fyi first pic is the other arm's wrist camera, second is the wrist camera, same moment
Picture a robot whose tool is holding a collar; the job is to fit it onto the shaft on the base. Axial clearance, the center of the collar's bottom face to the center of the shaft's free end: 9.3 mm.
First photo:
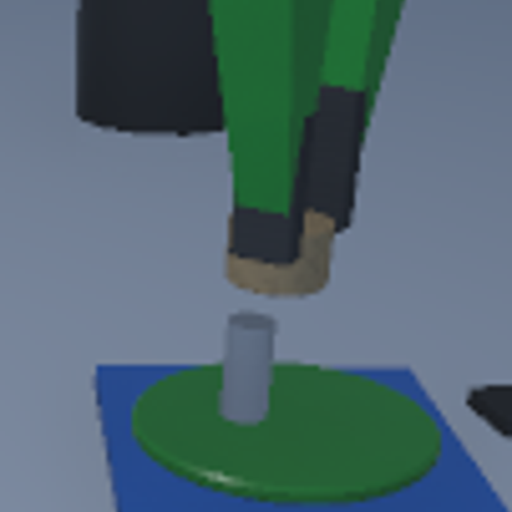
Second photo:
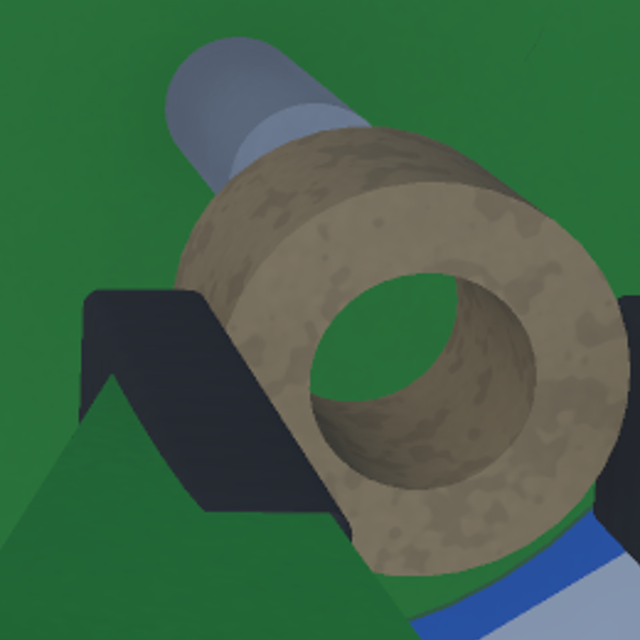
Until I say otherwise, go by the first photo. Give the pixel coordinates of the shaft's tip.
(251, 320)
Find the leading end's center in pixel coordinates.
(276, 279)
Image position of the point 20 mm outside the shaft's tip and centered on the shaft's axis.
(260, 221)
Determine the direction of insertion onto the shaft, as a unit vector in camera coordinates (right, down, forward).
[-0.05, 0.86, 0.51]
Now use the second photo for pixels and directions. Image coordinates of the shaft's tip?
(312, 183)
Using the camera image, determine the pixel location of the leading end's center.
(355, 304)
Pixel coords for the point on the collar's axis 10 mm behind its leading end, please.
(413, 370)
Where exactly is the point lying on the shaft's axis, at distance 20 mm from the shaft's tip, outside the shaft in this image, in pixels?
(419, 292)
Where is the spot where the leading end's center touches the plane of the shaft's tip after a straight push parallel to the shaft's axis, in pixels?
(311, 253)
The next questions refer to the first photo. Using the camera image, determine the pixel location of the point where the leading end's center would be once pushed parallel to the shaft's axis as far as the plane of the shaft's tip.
(271, 325)
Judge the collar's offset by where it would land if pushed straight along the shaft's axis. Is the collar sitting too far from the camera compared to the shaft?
No
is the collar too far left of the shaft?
no
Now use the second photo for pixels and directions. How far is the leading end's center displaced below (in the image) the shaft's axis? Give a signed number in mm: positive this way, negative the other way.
4
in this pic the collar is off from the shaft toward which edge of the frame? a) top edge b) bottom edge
b
